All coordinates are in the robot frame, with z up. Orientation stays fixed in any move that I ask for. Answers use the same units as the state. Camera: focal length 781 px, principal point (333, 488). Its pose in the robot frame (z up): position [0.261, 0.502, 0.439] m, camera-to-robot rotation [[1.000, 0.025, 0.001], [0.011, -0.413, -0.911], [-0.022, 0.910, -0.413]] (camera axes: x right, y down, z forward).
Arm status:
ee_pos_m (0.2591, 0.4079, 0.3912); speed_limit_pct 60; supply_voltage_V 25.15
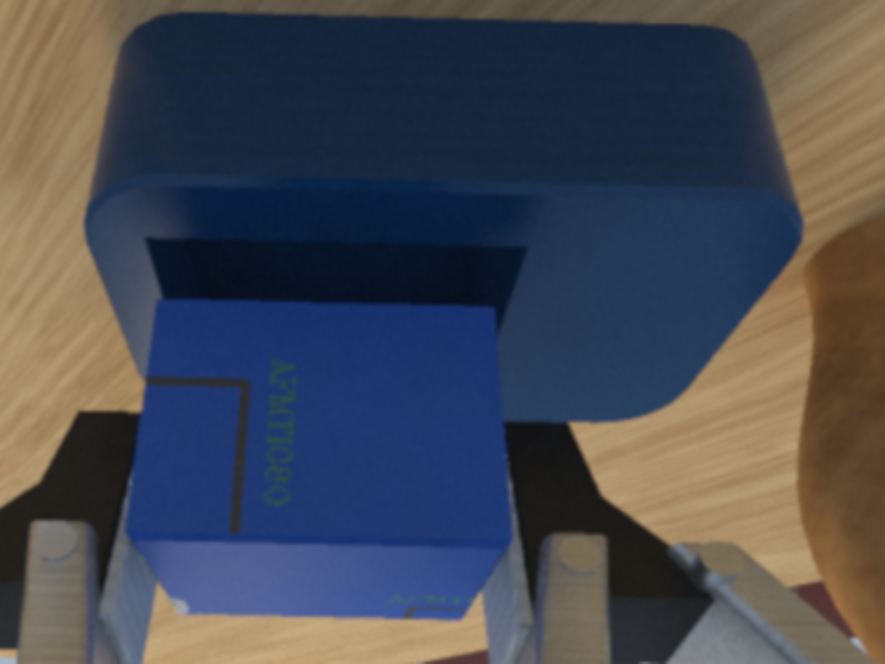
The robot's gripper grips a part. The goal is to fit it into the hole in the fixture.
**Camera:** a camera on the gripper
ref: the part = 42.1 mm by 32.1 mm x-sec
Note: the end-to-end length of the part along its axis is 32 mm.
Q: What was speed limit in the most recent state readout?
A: 60%
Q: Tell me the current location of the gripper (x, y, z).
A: (0.2591, 0.4079, 0.3912)
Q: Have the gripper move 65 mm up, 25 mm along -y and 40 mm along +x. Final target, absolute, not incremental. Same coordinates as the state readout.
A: (0.2991, 0.3829, 0.4562)
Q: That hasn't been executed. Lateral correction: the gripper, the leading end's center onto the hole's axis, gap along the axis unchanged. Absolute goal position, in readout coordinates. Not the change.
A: (0.2602, 0.4078, 0.3912)
